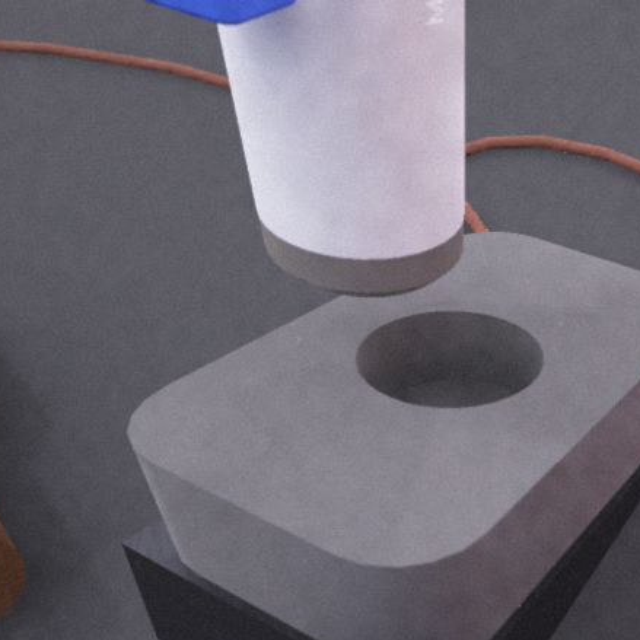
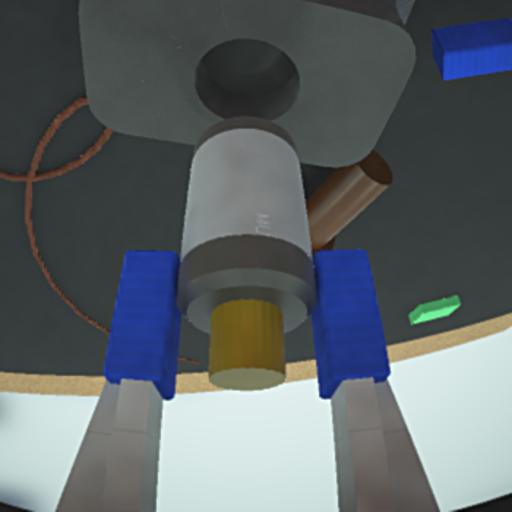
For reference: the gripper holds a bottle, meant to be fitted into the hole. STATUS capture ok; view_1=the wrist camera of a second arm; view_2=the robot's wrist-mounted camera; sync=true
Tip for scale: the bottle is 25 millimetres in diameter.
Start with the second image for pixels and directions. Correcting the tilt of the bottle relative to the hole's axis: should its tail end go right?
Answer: No
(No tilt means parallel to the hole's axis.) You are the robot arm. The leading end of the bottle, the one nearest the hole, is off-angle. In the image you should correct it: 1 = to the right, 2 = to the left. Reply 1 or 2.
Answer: 1
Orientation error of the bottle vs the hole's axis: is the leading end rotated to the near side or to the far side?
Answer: Far side
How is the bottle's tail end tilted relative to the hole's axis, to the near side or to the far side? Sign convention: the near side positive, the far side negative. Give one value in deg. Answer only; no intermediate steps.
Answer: 5.4
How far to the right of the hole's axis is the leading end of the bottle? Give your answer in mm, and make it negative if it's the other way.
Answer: 1.4
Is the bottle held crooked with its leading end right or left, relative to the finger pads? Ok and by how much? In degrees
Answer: 0.0 degrees
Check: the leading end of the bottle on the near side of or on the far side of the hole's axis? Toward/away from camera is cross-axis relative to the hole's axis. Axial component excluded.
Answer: Far side
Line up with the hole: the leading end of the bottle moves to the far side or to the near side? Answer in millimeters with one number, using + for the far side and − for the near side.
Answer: -11.2
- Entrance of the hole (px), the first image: [451, 355]
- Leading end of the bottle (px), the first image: [368, 252]
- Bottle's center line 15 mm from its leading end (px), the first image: [356, 137]
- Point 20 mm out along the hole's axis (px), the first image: [443, 214]
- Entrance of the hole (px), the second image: [246, 84]
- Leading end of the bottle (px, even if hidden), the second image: [245, 153]
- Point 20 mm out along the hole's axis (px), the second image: [240, 140]
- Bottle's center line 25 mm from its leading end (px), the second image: [246, 234]
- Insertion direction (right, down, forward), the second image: [0.08, -0.74, 0.67]
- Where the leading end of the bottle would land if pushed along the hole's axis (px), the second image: [248, 118]
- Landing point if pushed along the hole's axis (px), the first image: [380, 338]
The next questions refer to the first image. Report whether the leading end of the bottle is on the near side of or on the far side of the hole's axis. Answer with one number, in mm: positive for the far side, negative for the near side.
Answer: 5.6
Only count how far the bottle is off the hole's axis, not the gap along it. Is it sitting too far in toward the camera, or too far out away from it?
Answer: Too far out away from it
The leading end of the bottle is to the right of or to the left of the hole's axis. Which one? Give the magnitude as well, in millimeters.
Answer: 9.8 mm left
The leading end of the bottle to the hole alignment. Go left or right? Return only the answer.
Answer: Right
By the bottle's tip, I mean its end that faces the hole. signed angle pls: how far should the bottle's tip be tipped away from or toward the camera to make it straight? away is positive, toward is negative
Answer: -6.5°
